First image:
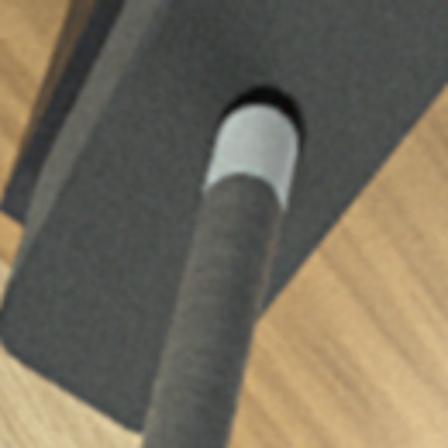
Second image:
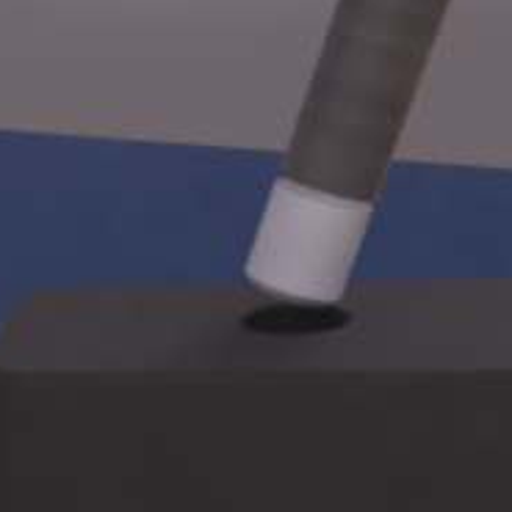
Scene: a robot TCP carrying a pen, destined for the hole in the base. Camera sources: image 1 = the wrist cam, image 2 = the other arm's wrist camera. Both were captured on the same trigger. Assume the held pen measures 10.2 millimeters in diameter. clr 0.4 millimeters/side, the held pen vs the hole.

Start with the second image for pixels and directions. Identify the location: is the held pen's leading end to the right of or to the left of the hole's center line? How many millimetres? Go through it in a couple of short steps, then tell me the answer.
Leading end at (289, 292), hole at (293, 318)
Gap along the axis ≈ 3.0 mm
Pushed straight in, it lands at (288, 320)
Its miss has a component of 5.0 px to the left
Scale that way ≈ 9.79 px/mm
Offset = 5.0 / 9.79 = 0.5 mm
Final answer: 0.5 mm left
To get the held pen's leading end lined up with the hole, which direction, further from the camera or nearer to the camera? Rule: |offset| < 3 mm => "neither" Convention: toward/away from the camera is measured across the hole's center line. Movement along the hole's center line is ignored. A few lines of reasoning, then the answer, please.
The second image: leading end at (289, 292), hole at (293, 318)
The first image: leading end at (258, 141), hole at (260, 137)
Let g be the gap along the axis, d the offset away from the second image's camera, and s the offset to the right in the second image
s ≈ -0.5 mm
In the second image it looks 2.7 mm out along the axis: 0.96 g + 0.28 d = 2.7
In the first image it looks -0.2 mm across the axis (right is positive): 0.82 d - 0.57 s = -0.2
Solving: g = 3.0 mm, d = -0.6 mm
Final answer: neither
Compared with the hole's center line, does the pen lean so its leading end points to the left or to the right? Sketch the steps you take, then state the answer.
Leading end at (289, 292)
20 mm back along its center line: (357, 101)
If it were straight, that would be at (293, 96)
The difference has a component of 65.0 px to the right
At about 10.4 px/mm, that's 65.0 / 10.4 = 6.2 mm
Its rear end leans asin(6.2 / 20) = 18° that way, so its leading end points to the left
Final answer: Left
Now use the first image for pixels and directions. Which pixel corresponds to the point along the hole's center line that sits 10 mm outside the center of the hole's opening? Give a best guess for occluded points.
(258, 173)
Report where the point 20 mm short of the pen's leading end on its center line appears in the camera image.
(228, 264)
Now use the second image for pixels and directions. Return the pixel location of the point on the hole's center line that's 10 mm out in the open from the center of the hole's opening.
(295, 223)
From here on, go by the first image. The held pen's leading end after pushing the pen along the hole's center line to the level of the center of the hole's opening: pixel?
(258, 130)
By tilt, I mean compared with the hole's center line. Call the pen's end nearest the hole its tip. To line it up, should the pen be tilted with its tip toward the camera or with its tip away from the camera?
Tilt it 17° with its tip away from the camera.
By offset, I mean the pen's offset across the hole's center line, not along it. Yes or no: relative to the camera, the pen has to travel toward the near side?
No
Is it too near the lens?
Yes
